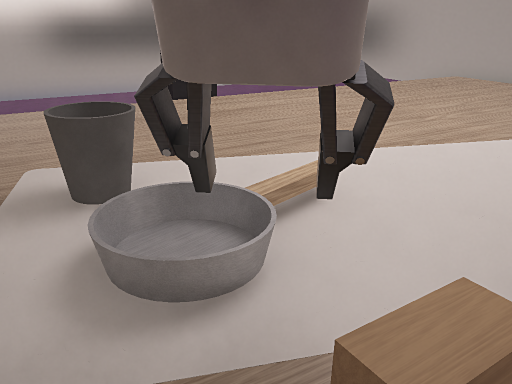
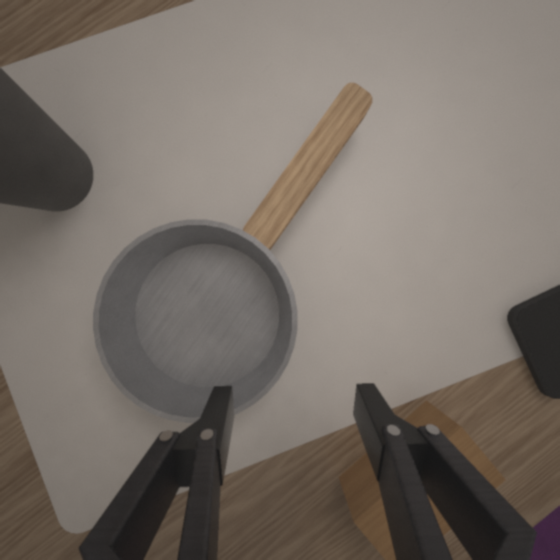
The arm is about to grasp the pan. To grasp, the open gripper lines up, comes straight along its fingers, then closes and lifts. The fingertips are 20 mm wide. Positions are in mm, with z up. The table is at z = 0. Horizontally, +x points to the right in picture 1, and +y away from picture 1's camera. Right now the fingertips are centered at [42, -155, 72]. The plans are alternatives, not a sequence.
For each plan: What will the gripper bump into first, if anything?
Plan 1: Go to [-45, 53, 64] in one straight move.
The cup
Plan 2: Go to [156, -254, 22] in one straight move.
The block
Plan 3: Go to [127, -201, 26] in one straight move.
The block
